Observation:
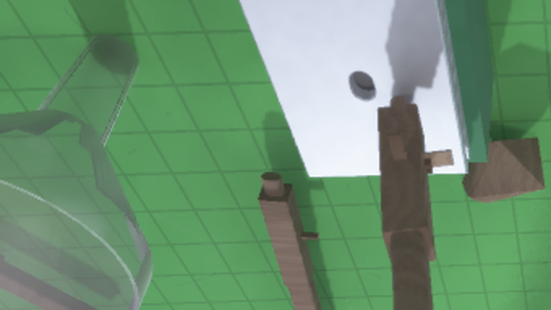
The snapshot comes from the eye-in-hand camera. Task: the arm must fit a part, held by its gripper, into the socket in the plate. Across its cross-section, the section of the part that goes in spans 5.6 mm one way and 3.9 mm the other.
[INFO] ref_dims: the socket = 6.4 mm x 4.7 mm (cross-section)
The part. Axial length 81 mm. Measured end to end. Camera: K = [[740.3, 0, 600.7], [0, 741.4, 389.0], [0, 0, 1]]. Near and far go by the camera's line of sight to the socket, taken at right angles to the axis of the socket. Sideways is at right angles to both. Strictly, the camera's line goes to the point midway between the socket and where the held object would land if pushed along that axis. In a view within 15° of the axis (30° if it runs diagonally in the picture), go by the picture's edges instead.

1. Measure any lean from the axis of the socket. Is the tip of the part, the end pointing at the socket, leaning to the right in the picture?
No

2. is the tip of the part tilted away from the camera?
yes

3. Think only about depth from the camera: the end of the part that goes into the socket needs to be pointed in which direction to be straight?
Toward the camera

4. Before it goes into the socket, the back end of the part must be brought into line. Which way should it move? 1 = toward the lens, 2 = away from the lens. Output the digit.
2

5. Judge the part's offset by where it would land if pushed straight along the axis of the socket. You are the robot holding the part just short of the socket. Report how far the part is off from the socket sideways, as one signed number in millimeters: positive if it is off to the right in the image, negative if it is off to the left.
+8.1 mm

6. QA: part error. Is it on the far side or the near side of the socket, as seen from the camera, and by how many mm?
Far side, 1.6 mm

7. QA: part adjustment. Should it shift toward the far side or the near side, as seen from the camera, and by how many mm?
Near side, 1.6 mm
